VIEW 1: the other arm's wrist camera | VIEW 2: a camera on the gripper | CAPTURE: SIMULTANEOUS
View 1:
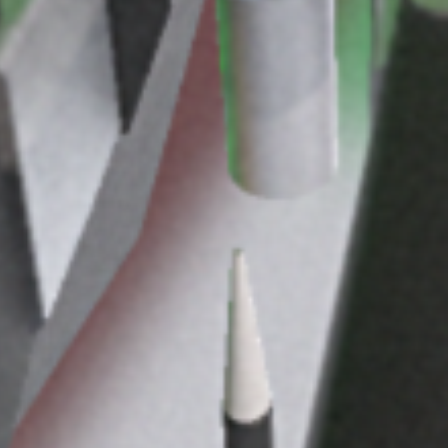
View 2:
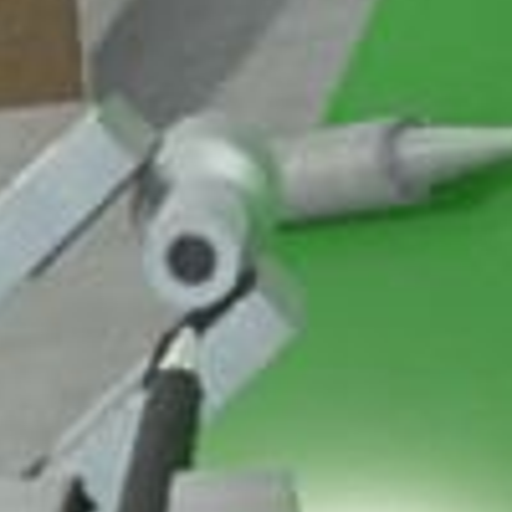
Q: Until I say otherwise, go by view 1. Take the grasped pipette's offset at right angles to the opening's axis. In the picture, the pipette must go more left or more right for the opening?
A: More right
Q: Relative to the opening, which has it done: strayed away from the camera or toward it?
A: toward
